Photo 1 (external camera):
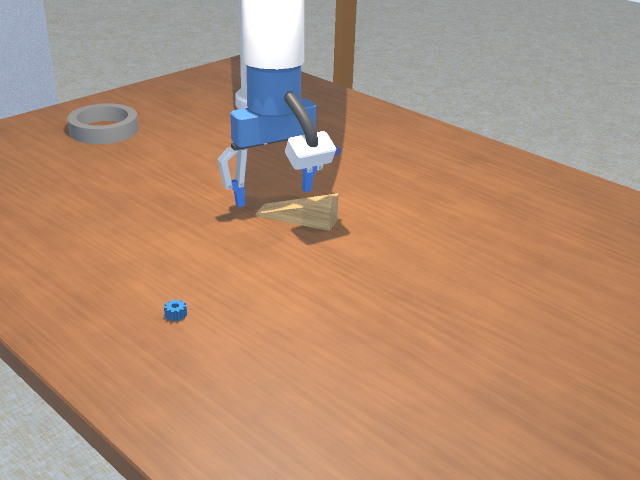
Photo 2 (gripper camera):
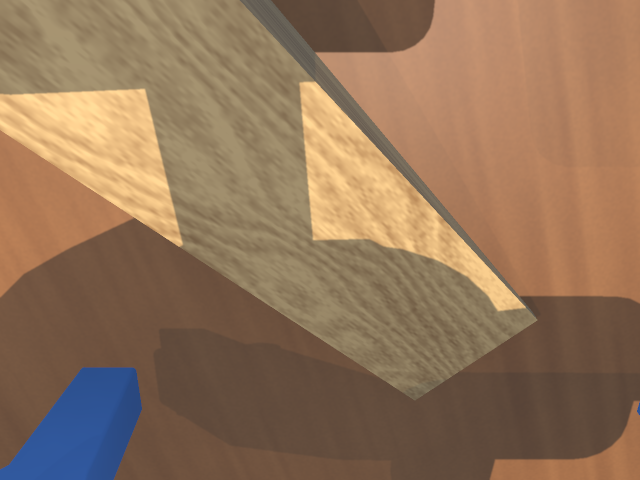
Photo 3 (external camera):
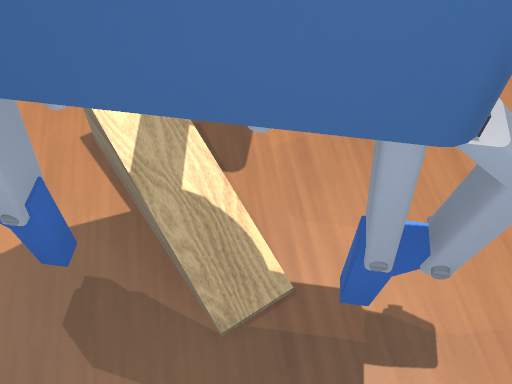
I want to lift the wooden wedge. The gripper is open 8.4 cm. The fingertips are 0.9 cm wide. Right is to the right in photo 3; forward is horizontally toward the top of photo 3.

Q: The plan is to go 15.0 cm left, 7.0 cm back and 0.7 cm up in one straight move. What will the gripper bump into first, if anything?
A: Nothing
